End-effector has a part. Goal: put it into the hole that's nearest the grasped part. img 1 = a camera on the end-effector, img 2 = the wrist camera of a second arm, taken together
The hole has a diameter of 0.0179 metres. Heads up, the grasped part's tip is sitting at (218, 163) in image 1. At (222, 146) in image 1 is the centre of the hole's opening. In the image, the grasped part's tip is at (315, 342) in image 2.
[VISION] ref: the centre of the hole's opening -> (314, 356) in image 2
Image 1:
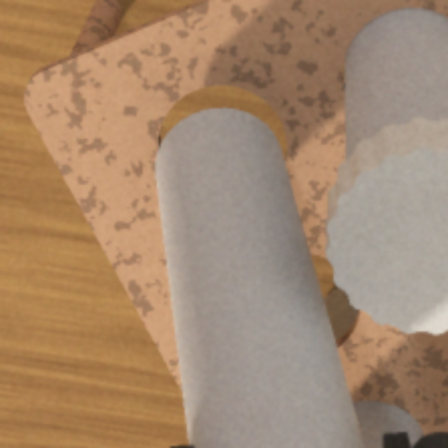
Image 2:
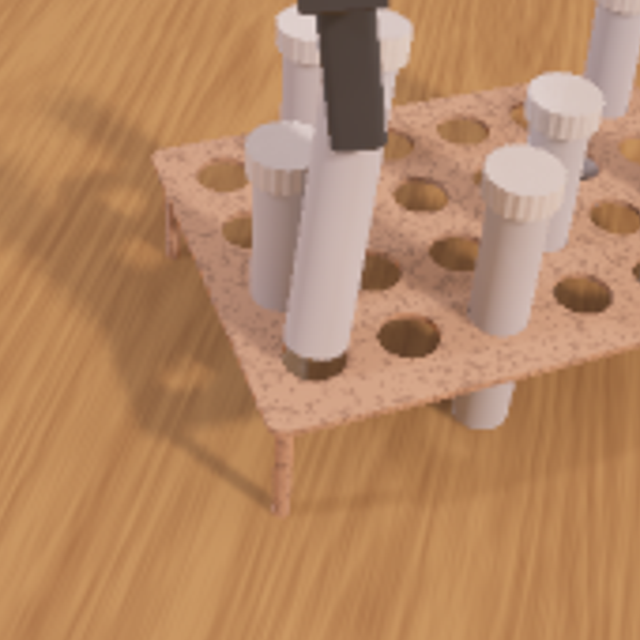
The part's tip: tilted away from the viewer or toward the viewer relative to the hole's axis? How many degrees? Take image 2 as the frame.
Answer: toward, 9.4°

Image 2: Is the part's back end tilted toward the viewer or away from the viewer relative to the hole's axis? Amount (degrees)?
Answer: away, 9.4°

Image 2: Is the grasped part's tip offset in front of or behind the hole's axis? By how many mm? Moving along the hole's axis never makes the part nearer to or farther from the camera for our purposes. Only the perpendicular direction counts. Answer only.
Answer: in front, 0.2 mm
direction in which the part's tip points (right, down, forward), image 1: [-0.12, -0.58, 0.80]
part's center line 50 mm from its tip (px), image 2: (342, 177)
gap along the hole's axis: 5.6 mm
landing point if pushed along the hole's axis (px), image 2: (314, 357)
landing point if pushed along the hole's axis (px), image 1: (221, 146)
